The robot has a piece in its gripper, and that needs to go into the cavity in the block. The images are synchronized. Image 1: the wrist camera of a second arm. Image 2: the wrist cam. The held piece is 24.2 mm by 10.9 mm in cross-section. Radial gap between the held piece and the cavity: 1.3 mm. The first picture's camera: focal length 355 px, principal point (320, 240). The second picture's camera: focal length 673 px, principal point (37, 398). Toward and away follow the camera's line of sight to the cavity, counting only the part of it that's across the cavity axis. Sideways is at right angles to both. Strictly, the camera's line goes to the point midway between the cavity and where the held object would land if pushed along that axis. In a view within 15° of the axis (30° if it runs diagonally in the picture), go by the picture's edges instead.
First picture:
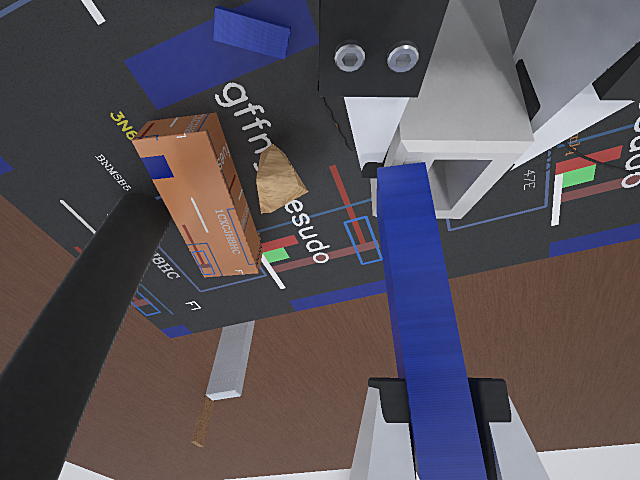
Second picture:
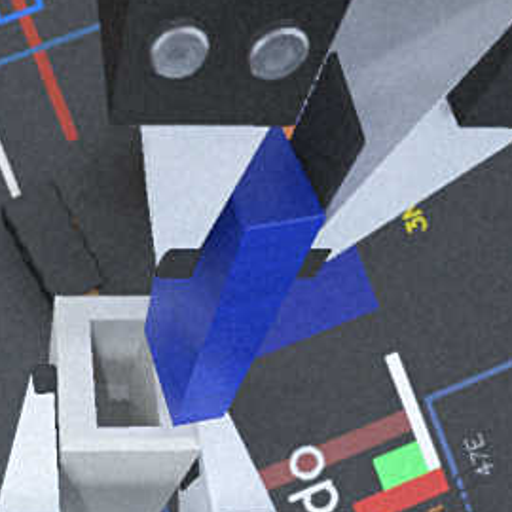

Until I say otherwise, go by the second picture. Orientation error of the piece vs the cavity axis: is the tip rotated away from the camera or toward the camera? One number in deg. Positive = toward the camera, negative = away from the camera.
-1
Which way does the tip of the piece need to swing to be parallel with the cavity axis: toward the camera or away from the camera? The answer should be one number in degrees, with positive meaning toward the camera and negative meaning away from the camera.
1
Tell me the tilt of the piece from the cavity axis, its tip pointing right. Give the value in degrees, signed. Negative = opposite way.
3
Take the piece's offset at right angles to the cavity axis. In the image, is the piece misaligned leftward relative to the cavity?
No
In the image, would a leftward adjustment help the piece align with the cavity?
Yes
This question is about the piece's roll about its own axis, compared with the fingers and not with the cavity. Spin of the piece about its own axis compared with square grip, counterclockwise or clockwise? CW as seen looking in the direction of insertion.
Counterclockwise
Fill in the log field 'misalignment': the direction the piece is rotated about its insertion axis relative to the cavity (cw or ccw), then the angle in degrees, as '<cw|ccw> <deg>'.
ccw 9
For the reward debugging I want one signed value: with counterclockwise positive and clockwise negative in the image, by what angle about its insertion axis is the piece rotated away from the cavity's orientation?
9°
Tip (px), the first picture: (397, 189)
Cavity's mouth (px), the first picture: (443, 188)
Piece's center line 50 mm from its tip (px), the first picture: (430, 399)
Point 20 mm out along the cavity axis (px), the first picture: (453, 260)
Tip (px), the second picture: (182, 373)
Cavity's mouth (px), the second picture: (123, 371)
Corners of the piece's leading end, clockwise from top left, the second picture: (143, 331), (190, 322), (223, 418), (172, 427)
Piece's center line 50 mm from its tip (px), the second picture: (234, 214)
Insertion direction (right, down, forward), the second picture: [-0.03, 0.45, 0.89]
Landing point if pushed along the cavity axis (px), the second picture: (180, 375)
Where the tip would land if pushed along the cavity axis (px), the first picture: (397, 185)
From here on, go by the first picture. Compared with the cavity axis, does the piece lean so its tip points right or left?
Left
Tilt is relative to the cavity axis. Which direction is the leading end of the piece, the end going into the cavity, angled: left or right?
left
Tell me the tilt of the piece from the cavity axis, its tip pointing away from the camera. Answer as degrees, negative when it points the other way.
-1
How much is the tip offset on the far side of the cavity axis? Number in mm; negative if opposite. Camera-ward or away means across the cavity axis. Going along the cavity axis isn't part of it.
-5
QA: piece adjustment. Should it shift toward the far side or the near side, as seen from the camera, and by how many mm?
Far side, 5 mm
